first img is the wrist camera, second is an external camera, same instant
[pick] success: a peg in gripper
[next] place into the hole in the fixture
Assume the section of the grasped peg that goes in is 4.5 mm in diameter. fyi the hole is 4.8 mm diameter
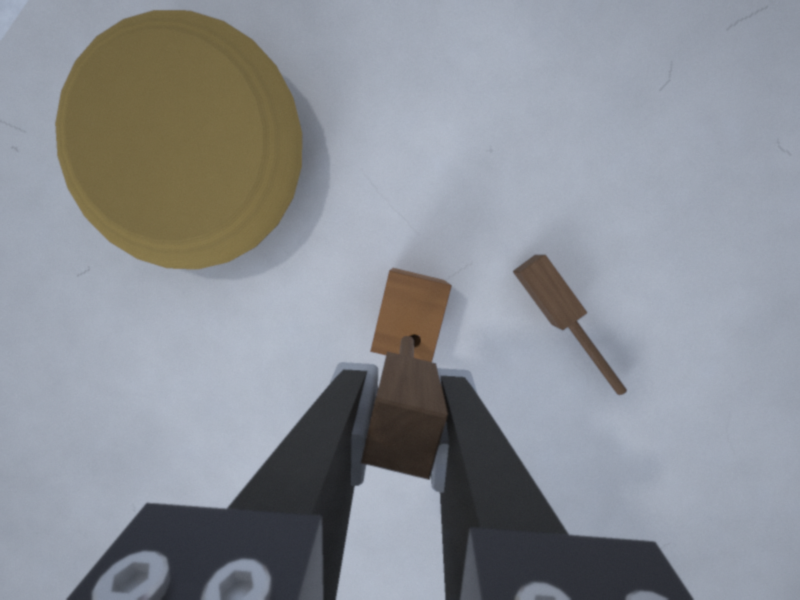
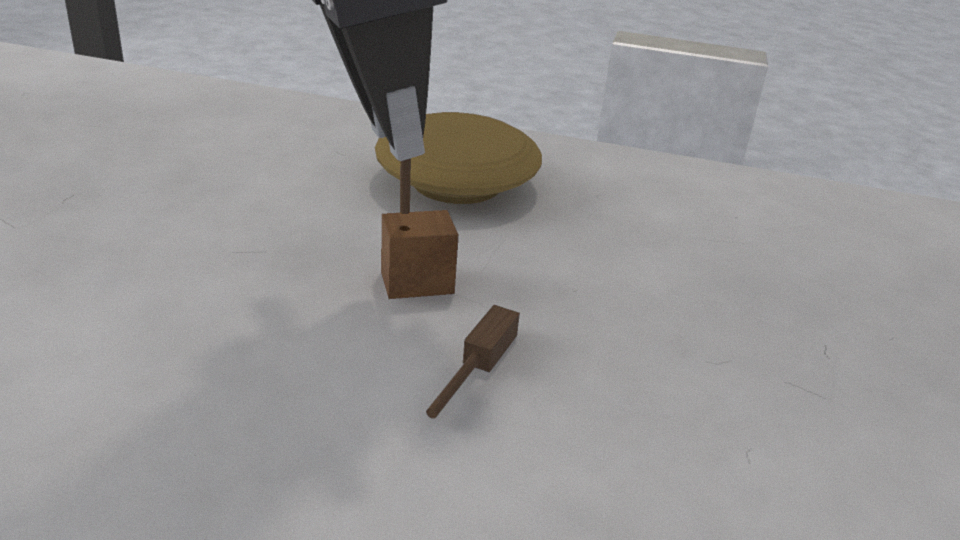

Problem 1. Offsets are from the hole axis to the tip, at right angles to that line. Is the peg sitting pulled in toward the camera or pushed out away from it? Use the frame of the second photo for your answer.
Pushed out away from the camera, 3 mm.
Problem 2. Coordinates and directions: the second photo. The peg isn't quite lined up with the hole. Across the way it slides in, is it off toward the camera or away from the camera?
away
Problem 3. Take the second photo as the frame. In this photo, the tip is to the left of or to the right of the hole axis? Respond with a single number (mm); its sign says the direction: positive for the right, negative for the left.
0
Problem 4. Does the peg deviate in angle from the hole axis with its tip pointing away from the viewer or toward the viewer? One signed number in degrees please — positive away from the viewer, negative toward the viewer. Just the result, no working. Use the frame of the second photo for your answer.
0
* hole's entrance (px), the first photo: (414, 340)
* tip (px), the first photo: (407, 342)
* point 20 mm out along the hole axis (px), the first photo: (415, 354)
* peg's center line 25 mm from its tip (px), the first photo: (406, 363)
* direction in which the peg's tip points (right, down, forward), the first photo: [0.04, -0.13, 0.99]
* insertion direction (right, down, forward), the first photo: [0.04, -0.12, 0.99]
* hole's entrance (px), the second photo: (404, 227)
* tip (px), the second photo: (404, 211)
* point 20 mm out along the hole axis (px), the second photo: (406, 187)
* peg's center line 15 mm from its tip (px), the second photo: (405, 181)
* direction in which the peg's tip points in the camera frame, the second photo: [-0.06, 0.84, 0.53]
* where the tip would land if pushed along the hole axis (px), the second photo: (404, 224)
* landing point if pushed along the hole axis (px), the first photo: (407, 338)
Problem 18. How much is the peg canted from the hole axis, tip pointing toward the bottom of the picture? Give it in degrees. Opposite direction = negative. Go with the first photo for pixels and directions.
-1
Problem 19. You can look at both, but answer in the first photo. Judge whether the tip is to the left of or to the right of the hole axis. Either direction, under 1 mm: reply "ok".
left
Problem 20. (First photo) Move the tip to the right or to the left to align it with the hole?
right
